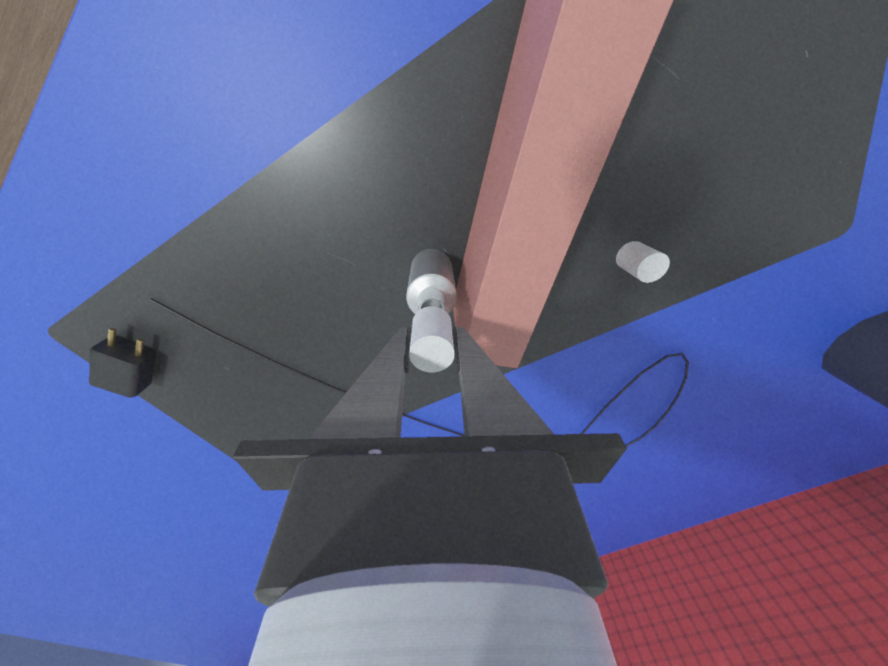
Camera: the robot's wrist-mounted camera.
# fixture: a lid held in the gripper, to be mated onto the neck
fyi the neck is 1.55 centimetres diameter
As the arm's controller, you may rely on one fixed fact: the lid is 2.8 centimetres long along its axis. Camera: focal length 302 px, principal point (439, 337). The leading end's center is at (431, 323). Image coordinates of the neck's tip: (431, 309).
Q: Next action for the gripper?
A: It's lined up and straight, so push it straight on.
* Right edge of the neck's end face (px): (445, 309)
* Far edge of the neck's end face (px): (431, 321)
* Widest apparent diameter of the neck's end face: 27 px
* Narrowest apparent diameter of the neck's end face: 24 px
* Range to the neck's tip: 17.4 cm
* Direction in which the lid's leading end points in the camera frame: [-0.02, -0.55, 0.84]
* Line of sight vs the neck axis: 27.5 degrees
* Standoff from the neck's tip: 15.5 mm
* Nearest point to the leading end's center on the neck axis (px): (431, 323)
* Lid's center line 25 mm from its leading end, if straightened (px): (432, 350)
